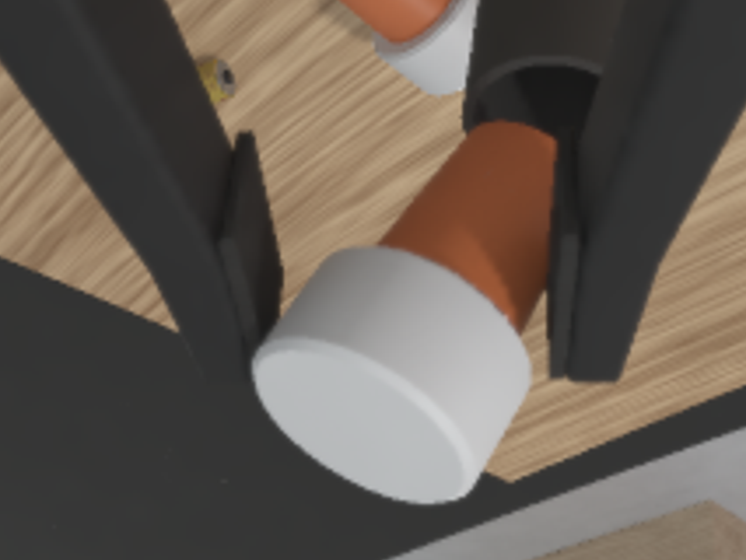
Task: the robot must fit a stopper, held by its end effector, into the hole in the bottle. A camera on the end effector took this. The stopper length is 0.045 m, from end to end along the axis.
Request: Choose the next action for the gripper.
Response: Swing the stopper's tail end 21° right, pivoting on its leading end. Move the stopper 3.2 mm right and 3.0 mm towards the camera. Then push it straight in.
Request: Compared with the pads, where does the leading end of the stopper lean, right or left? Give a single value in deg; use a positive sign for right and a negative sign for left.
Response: 26
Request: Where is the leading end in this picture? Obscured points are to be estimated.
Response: (525, 176)
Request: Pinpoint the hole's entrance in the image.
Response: (554, 123)
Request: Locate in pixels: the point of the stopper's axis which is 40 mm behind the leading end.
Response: (378, 398)
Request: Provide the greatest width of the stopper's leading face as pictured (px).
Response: 142 px
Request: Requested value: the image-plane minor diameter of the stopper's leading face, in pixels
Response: 89 px
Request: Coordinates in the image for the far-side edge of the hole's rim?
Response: (549, 176)
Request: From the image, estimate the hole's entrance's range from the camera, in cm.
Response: 16.8 cm
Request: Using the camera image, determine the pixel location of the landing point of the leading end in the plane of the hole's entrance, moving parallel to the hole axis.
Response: (529, 136)
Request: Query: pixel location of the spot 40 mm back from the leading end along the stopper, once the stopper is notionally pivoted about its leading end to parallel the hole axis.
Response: (501, 430)
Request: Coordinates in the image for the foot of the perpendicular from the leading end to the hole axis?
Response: (551, 163)
